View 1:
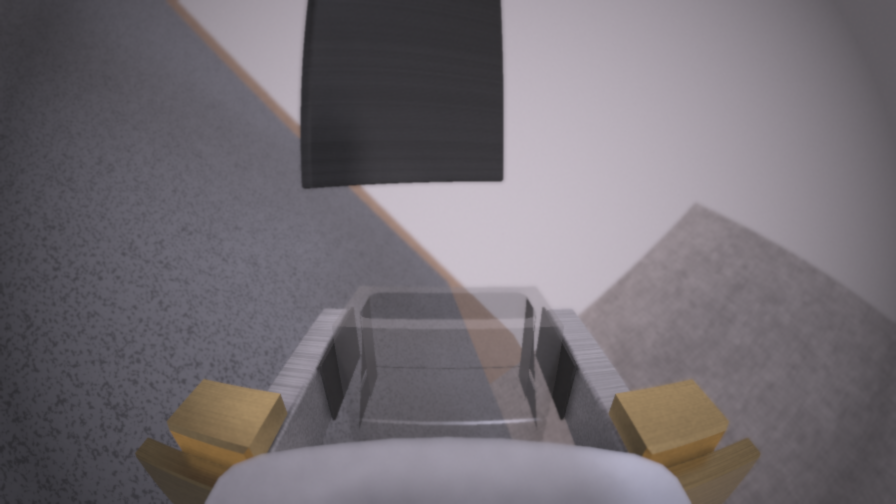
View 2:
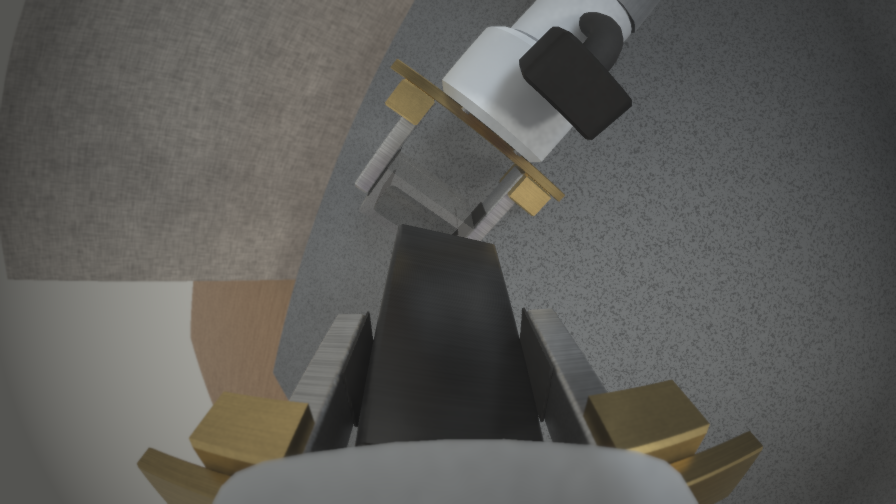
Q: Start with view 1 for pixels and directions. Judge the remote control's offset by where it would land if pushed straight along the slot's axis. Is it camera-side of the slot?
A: Yes.

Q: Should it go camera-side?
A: No.

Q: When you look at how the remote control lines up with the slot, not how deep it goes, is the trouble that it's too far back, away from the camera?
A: No

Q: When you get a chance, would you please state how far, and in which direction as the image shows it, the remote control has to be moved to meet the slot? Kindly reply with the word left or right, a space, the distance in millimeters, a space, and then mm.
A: right 10.9 mm
